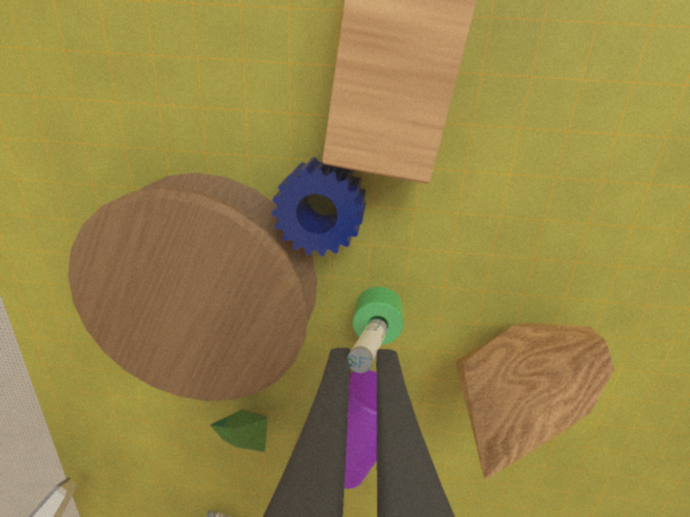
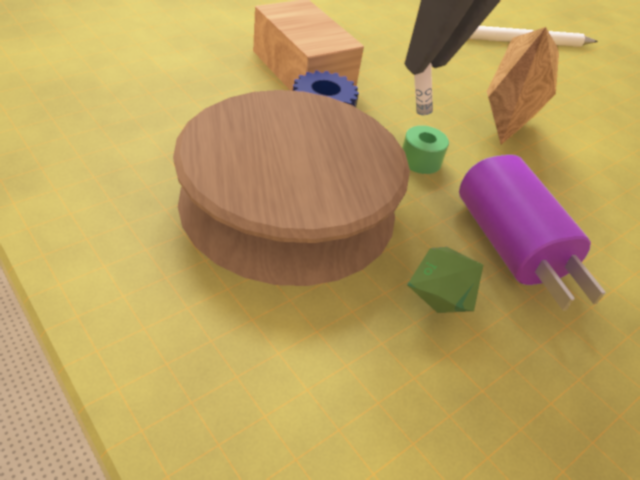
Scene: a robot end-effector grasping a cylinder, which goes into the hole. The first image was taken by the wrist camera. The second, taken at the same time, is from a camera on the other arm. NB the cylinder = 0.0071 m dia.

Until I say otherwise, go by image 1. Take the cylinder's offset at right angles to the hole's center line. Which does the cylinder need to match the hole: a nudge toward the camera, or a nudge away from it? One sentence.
It needs a nudge away from the camera.
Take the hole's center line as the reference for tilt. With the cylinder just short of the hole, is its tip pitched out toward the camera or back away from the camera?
Back away from the camera
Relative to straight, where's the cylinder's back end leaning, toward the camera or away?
It's leaning toward the camera.
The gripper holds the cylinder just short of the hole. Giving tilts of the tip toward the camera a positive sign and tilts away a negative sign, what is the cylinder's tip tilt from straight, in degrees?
-15°
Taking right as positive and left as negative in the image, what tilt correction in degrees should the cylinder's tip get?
-9°
